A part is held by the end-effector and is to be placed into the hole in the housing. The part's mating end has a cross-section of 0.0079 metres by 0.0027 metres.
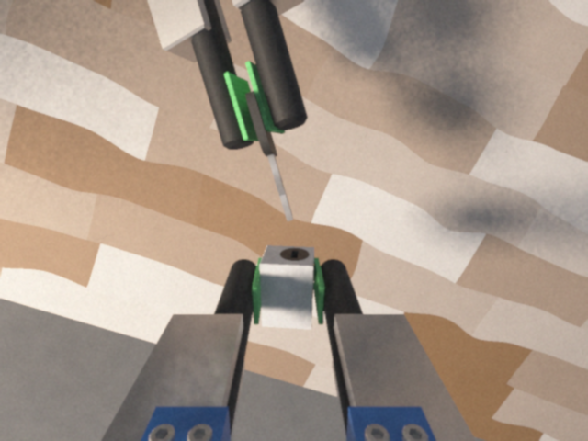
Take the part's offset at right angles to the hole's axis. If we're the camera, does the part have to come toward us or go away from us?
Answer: toward us
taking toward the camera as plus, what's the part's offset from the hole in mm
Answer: -1.9 mm
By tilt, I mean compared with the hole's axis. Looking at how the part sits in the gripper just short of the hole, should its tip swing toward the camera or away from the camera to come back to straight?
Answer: Its tip should swing 15.8° away from the camera.
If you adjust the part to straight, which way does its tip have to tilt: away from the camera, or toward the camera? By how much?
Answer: Away from the camera, 15.8 degrees
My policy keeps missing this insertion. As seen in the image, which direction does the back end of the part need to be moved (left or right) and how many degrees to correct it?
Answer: Right, 16.6 degrees
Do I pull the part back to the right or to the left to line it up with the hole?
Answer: right
